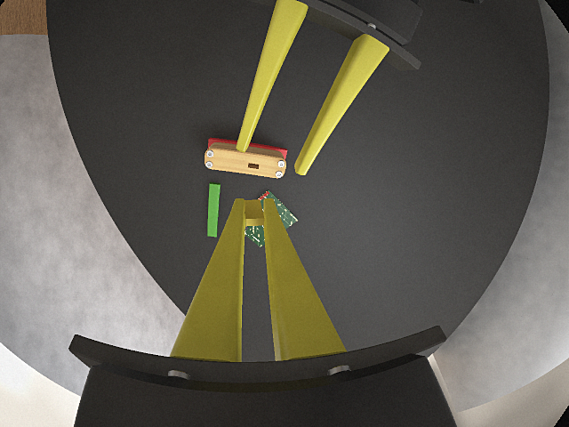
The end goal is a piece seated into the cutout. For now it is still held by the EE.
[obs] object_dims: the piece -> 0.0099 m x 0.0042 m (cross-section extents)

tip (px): [252, 203]
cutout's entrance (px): [253, 166]
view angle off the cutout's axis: 19.0°
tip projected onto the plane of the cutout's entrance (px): [253, 166]
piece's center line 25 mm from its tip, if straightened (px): [251, 225]

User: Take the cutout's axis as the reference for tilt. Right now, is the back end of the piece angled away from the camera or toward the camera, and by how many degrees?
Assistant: Toward the camera, 6.6 degrees

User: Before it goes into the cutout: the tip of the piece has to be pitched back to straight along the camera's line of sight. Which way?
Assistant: Toward the lens

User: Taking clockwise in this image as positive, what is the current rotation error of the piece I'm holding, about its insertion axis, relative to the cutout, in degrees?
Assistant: -8.8°
